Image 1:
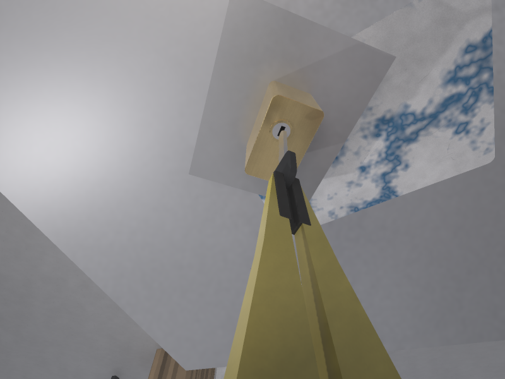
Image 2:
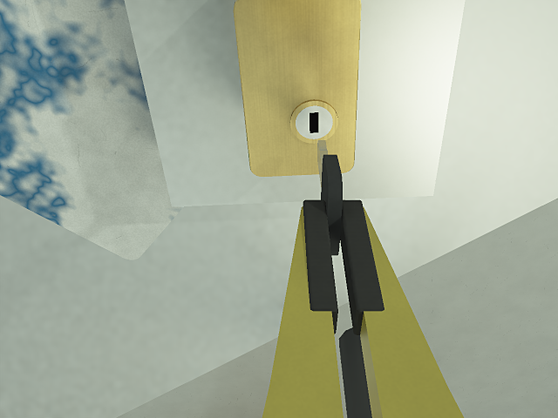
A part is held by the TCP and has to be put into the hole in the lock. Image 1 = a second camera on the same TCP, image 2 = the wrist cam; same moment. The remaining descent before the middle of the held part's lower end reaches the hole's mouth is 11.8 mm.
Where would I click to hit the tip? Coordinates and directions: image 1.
(282, 132)

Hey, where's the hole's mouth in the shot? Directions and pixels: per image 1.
(281, 131)

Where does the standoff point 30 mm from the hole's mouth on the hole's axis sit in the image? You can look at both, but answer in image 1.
(285, 148)

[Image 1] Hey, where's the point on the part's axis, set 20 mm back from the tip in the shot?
(282, 149)

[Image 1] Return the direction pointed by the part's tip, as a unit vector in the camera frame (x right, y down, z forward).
[0.08, -0.70, 0.71]

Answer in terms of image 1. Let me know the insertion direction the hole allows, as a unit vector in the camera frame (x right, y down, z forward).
[0.03, -0.56, 0.83]

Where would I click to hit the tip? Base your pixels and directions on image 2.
(320, 146)

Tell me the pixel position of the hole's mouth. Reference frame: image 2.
(314, 122)

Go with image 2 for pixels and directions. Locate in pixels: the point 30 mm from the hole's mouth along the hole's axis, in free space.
(319, 168)

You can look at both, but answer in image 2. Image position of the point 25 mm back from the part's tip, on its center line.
(325, 175)

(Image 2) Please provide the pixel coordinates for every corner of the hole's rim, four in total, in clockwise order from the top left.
(309, 112), (318, 112), (318, 132), (309, 133)

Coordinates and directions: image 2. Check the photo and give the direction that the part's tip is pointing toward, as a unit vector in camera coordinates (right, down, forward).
[0.01, -0.46, 0.89]

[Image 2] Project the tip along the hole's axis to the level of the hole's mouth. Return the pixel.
(318, 130)

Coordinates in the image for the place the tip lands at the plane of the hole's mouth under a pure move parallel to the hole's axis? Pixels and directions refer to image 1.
(280, 126)

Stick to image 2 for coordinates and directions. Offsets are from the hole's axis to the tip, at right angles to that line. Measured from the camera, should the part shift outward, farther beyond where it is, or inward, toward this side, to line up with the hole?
Inward

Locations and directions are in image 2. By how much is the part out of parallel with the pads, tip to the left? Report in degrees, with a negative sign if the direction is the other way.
-1

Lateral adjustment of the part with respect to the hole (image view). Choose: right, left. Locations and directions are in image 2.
Left

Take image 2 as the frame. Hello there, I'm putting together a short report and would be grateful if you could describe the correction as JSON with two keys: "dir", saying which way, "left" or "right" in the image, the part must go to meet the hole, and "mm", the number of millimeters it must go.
{"dir": "left", "mm": 1}

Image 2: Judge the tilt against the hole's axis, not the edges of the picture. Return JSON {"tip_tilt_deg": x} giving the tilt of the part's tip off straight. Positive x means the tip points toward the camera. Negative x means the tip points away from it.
{"tip_tilt_deg": -11}

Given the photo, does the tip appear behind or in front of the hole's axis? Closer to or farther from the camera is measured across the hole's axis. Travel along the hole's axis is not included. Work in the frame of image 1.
In front

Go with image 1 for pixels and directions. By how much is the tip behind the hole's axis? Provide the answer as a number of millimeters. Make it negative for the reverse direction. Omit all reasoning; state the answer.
-4
